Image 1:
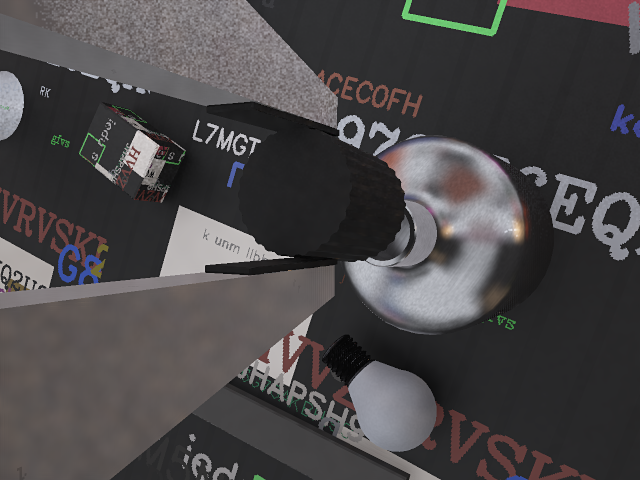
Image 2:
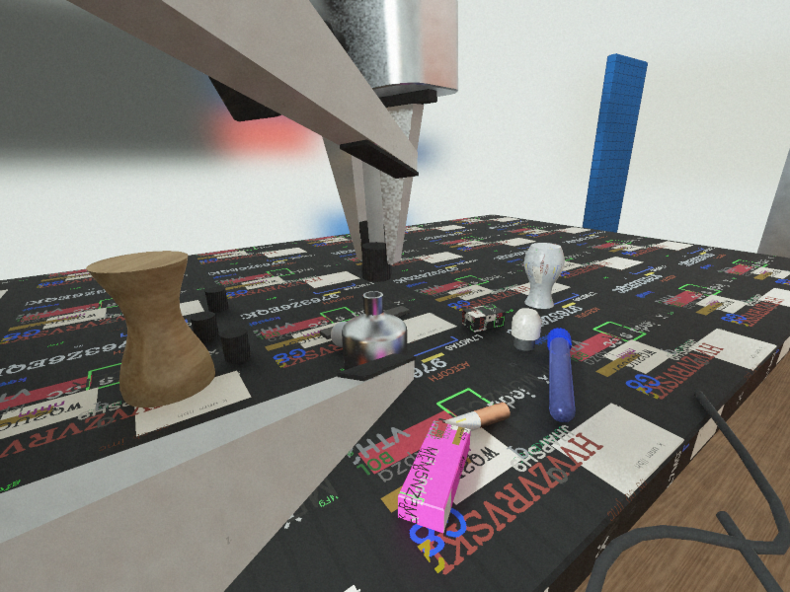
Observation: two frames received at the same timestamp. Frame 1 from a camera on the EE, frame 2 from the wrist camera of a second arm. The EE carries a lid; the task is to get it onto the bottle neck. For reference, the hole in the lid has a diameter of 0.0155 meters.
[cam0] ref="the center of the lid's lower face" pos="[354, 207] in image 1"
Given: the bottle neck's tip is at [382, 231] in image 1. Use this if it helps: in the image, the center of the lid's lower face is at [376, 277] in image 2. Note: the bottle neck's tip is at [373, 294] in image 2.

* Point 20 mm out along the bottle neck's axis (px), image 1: [339, 229]
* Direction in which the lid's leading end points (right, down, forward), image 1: [0.47, 0.07, 0.88]
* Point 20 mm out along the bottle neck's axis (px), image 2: [371, 268]
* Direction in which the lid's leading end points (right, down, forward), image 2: [-0.03, 0.93, 0.37]
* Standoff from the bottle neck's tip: 14 mm
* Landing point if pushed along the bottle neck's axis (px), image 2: [377, 295]
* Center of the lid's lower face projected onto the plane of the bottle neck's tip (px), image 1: [383, 211]

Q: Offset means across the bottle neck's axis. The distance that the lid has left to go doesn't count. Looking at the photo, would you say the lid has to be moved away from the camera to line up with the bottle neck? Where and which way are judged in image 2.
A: Yes

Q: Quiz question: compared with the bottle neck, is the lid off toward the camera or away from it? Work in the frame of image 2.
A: Toward it

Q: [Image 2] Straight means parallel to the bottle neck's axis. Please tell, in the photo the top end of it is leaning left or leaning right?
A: right

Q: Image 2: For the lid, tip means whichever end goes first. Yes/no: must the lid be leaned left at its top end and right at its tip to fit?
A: yes

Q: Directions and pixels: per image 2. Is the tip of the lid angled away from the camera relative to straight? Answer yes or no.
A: yes

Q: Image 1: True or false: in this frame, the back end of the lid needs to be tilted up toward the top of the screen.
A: False

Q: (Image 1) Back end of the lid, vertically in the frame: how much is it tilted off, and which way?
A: 3.0°, up

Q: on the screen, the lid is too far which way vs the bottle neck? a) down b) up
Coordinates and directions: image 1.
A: b

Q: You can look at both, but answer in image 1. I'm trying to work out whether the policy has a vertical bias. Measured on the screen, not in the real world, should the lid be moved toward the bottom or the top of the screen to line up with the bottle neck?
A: Bottom
